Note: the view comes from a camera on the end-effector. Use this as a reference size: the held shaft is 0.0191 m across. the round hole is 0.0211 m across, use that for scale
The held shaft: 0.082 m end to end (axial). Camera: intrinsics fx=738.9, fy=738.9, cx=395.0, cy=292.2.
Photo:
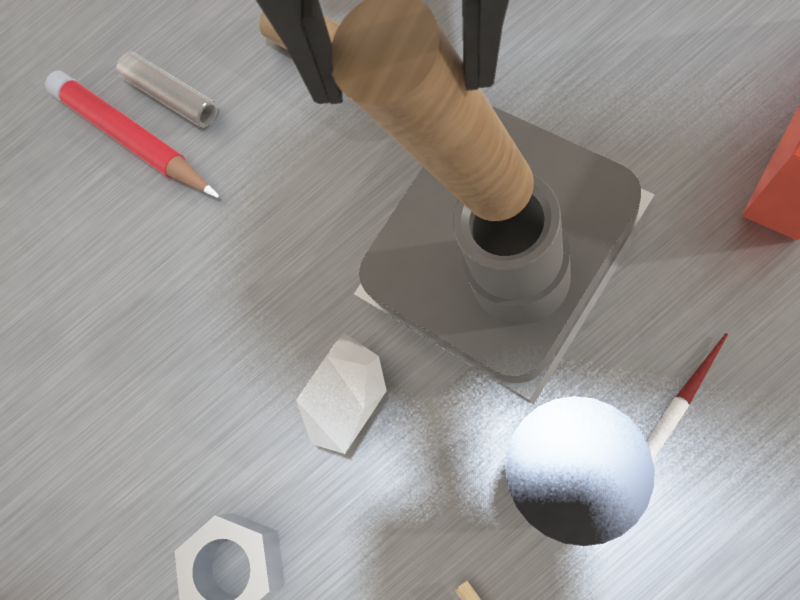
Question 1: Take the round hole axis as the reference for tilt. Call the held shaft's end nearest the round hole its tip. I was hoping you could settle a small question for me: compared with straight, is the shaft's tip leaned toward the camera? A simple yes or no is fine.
No

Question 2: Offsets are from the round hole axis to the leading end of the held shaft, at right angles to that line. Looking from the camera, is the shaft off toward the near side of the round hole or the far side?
Far side

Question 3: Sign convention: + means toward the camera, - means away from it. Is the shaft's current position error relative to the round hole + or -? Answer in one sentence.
The error is -.

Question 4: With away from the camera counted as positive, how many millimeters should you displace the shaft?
-4 mm

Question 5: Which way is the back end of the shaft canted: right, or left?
It's canted left.

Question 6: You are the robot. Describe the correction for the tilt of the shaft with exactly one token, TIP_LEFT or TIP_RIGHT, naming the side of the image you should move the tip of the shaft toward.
TIP_LEFT
